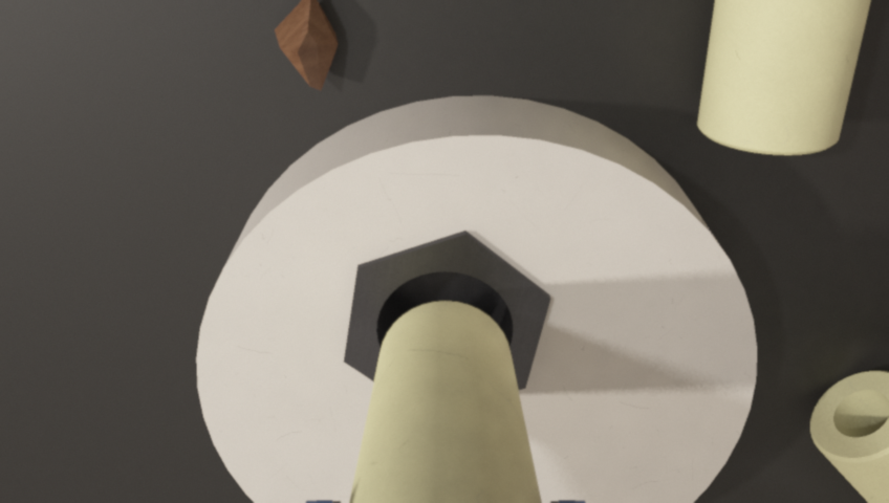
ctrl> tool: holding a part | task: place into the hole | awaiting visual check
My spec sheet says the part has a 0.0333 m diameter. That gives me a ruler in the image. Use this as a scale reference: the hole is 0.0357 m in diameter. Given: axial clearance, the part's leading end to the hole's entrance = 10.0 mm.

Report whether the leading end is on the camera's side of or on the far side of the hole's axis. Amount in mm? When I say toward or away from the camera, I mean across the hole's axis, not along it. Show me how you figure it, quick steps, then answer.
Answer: Leading end at [445, 363], hole at [444, 331]
Gap along the axis ≈ 10.0 mm
Pushed straight in, it lands at [445, 341]
Its miss has a component of 10.1 px away from the camera
Scale that way ≈ 3.19 px/mm
Offset = 10.1 / 3.19 = 3.2 mm
Answer: 3.2 mm to the far side
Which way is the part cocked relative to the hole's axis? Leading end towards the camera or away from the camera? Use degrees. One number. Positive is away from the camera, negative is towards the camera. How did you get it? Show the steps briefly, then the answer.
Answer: If it were straight, the part would be seen about 36° from end-on
It's seen about 23° from end-on
Its tail end leans 36 - 23 = 13° towards the camera, so its leading end points away from the camera
Answer: 13
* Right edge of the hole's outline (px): [513, 331]
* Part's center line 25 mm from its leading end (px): [445, 408]
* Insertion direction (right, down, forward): [0.00, -0.47, 0.88]
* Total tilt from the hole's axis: 13°
